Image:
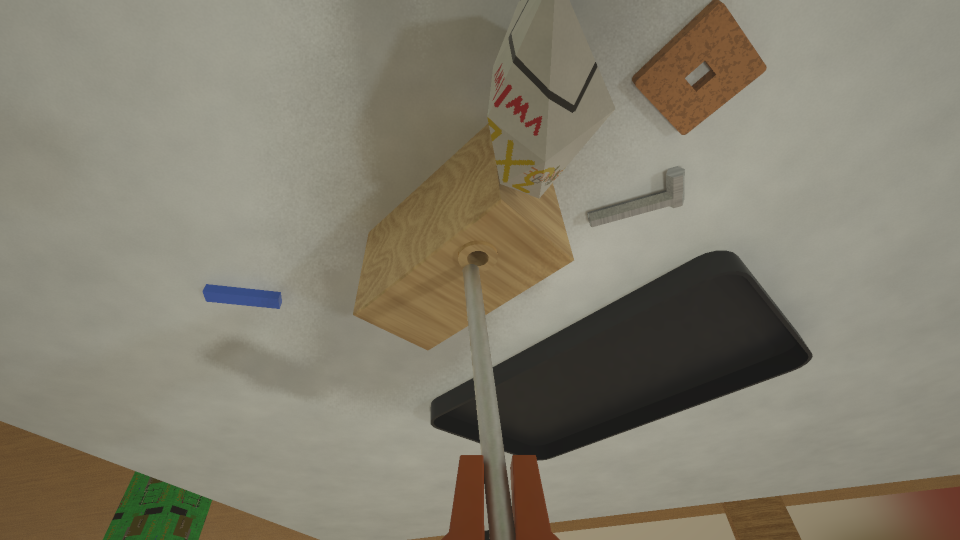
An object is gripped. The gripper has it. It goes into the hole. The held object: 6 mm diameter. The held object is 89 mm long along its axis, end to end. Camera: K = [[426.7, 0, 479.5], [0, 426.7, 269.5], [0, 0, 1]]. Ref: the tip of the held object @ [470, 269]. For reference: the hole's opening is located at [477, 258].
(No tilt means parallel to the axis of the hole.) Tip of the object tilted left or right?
Left
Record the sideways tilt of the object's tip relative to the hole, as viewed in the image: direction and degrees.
Left, 3°
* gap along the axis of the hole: 0.0003 m
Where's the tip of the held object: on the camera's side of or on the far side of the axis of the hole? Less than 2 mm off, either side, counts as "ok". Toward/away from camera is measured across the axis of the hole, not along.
far side
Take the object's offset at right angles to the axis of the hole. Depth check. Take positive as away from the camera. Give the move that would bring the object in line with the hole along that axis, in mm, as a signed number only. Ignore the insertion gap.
-5.3
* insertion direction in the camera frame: [-0.05, -0.73, 0.68]
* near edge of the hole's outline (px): [477, 250]
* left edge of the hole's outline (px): [466, 259]
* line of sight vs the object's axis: 46°
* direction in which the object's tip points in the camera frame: [-0.10, -0.72, 0.69]
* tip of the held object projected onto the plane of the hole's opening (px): [470, 269]
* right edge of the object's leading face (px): [478, 269]
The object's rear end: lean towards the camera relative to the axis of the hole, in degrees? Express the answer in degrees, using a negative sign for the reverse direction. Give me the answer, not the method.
+1
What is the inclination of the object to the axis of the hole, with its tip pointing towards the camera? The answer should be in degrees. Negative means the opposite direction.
-1
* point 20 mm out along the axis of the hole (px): [480, 302]
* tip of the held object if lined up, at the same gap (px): [477, 259]
